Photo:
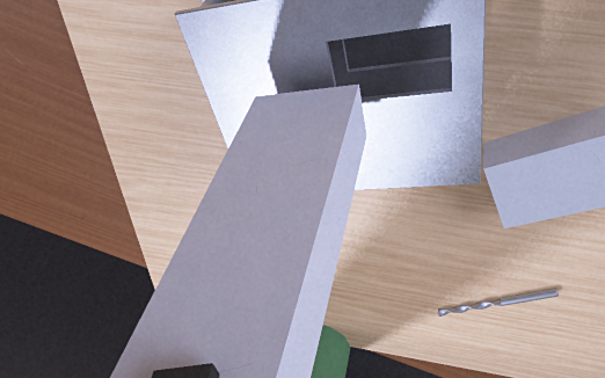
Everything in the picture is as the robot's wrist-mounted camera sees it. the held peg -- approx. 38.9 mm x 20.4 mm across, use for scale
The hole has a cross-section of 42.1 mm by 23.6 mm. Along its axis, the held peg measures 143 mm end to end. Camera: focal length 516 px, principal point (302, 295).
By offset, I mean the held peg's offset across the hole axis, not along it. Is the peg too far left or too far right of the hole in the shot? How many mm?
Left, 22 mm
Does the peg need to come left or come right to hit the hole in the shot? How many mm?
Right, 22 mm
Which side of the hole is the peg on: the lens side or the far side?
the far side
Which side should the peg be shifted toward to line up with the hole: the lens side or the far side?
the lens side
